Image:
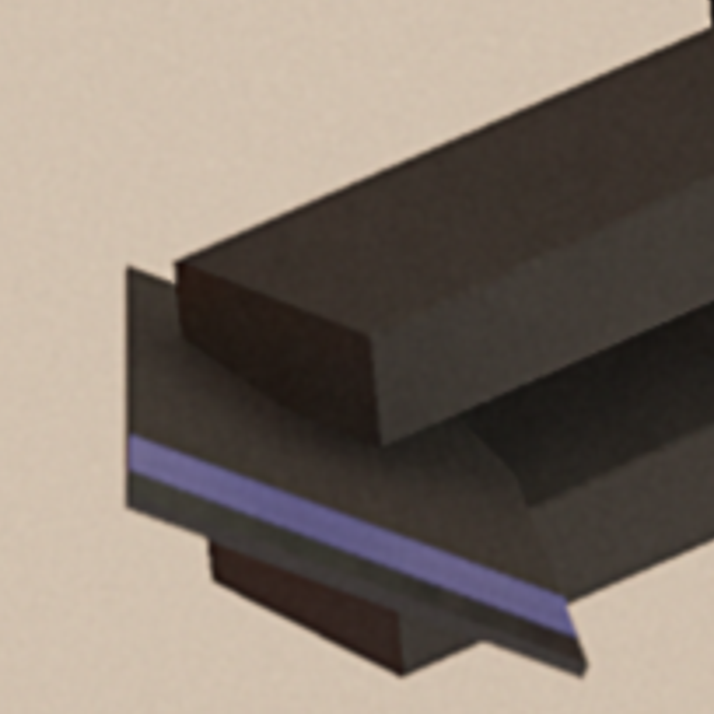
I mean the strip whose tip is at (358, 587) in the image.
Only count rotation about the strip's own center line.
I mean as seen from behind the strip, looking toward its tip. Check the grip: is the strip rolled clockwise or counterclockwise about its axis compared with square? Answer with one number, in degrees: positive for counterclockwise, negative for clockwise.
28

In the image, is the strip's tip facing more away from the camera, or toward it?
toward

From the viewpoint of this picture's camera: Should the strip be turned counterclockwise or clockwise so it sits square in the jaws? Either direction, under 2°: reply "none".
counterclockwise

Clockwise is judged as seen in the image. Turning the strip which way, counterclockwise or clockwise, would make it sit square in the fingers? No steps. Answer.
counterclockwise
